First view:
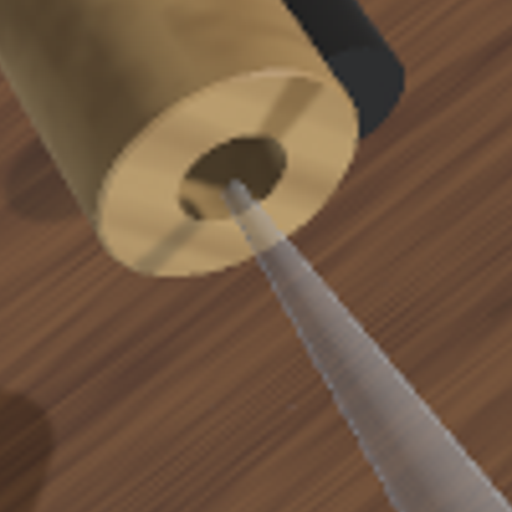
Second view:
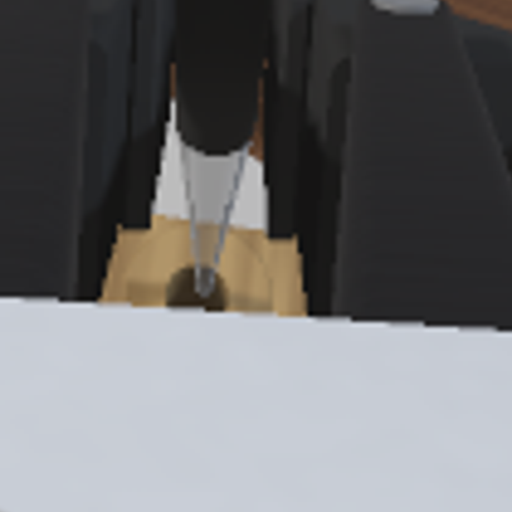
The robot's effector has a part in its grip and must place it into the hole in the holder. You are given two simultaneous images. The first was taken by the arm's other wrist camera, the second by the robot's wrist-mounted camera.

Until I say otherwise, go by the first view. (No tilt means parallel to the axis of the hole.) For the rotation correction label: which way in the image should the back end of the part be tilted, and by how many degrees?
Left, 2°
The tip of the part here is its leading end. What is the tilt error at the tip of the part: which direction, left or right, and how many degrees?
Left, 2°
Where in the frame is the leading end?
[232, 190]
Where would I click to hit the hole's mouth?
[232, 178]
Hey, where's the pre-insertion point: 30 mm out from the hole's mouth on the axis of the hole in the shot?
[395, 434]
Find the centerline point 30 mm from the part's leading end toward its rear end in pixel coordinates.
[402, 438]
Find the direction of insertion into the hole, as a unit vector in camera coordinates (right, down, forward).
[-0.56, -0.65, 0.52]
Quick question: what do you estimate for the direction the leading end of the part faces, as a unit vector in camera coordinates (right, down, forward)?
[-0.58, -0.63, 0.52]
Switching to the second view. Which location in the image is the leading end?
[204, 291]
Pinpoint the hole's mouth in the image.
[197, 295]
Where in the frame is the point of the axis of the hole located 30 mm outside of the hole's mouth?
[207, 215]
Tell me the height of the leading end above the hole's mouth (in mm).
0.2 mm
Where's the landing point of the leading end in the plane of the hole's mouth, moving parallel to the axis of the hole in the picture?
[204, 291]
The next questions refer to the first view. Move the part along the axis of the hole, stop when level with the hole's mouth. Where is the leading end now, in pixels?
[231, 188]
